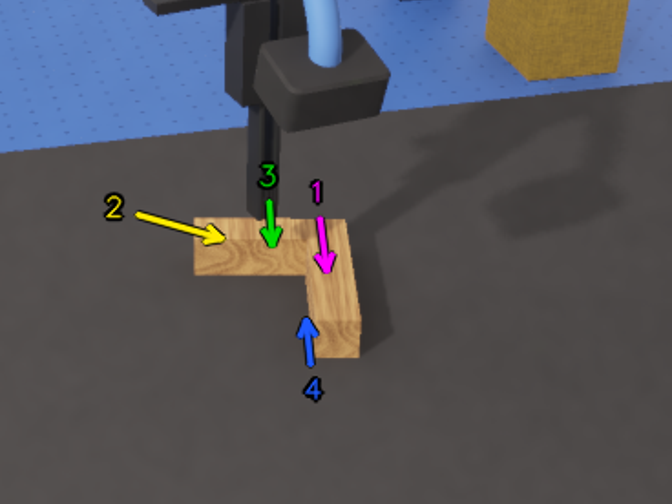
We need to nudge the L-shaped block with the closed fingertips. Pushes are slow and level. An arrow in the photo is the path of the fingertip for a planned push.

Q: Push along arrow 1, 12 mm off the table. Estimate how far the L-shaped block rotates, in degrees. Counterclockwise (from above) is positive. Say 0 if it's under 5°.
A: -27
